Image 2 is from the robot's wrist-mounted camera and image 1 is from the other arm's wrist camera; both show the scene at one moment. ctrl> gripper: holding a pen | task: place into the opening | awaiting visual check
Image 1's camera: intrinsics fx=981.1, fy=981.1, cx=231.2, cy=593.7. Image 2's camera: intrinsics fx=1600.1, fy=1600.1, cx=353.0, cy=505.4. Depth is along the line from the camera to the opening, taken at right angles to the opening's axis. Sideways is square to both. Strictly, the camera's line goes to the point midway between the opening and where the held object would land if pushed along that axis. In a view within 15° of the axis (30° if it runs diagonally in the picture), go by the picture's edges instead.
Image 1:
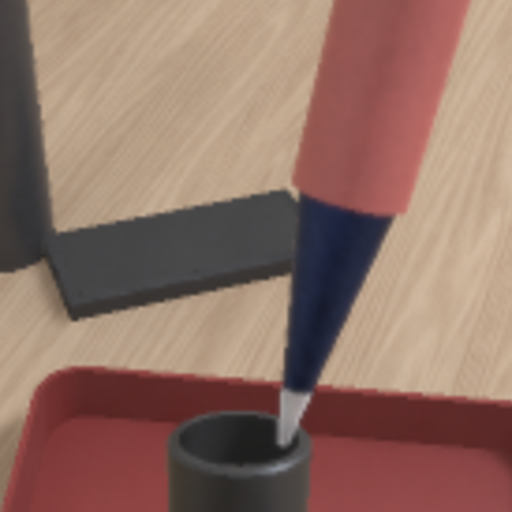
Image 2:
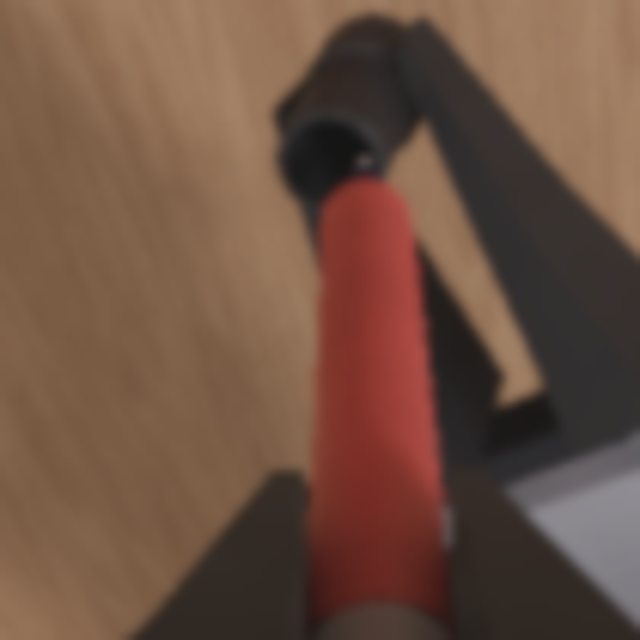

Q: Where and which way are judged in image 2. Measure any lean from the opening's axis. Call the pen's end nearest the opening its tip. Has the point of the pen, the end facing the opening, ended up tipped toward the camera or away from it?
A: Away from it
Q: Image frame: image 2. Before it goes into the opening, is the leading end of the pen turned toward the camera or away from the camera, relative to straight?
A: away
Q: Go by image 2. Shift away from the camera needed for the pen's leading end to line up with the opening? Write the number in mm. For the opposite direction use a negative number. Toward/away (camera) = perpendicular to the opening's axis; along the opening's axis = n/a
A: 3
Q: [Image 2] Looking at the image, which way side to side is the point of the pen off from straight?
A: Left
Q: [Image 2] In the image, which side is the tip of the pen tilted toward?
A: Left
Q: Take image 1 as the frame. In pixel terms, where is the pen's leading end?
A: (282, 443)
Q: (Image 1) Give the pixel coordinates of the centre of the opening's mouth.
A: (239, 438)
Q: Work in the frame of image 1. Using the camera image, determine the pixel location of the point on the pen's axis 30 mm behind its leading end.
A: (364, 139)
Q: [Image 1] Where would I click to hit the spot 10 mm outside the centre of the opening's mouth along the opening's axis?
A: (239, 347)
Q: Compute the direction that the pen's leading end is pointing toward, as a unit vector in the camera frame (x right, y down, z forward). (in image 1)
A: [-0.21, 0.81, 0.55]
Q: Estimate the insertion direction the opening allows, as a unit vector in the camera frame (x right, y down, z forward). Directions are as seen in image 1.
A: [0.00, 0.83, 0.56]
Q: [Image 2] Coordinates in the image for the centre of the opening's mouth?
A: (330, 164)
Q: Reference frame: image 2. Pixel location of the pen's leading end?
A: (364, 162)
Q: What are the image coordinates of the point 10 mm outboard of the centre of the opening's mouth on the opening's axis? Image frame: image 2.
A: (315, 194)
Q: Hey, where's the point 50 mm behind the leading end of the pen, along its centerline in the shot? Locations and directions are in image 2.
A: (369, 300)
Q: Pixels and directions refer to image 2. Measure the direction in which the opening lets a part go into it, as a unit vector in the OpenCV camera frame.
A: [0.18, -0.56, 0.81]
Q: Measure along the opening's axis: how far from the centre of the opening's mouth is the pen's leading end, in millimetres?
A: 0 mm
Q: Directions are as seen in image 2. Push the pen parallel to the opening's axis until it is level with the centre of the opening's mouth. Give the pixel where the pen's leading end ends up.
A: (364, 161)
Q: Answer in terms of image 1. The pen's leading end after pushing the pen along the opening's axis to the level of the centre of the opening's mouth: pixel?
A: (282, 445)
